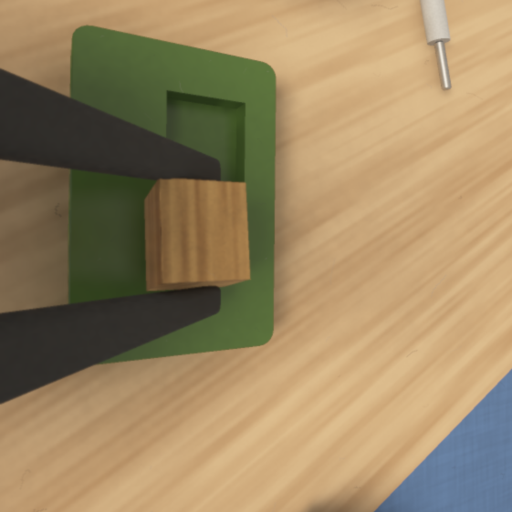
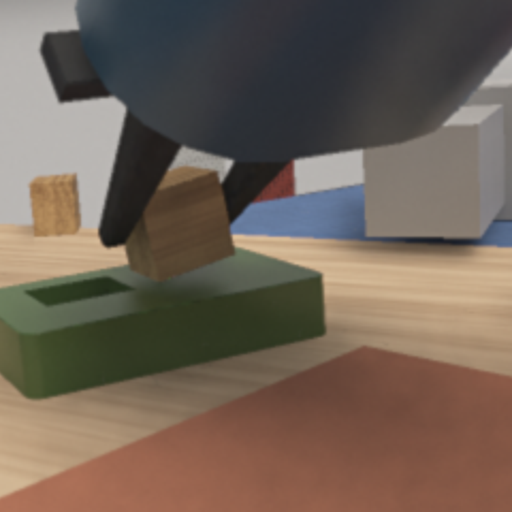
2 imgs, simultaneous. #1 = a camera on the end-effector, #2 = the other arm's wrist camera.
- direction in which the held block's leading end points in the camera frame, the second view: [0.24, 0.94, 0.25]
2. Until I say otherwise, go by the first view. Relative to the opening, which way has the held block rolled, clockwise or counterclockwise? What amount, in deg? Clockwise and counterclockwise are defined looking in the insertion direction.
counterclockwise, 0.6 degrees
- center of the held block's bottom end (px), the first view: [185, 244]
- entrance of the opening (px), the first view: [207, 142]
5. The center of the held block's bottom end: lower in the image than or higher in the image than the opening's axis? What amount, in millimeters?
lower, 27.1 mm
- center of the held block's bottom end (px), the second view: [182, 262]
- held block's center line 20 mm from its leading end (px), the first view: [203, 231]
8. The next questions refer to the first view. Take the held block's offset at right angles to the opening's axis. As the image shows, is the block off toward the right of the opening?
No
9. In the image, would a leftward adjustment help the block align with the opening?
No
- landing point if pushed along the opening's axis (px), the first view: [182, 244]
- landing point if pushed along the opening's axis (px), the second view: [183, 276]
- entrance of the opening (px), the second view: [78, 290]
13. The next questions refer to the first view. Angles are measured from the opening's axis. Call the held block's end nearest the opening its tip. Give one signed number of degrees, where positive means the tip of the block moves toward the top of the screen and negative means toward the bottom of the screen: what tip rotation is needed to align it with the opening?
8.9
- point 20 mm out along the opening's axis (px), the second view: [70, 213]
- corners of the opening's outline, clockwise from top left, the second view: [22, 291], [107, 275], [136, 289], [46, 306]
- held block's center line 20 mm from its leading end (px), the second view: [165, 189]
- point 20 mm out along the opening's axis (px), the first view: [227, 129]
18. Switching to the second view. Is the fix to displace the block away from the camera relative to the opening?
No
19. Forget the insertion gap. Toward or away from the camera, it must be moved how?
Toward the camera
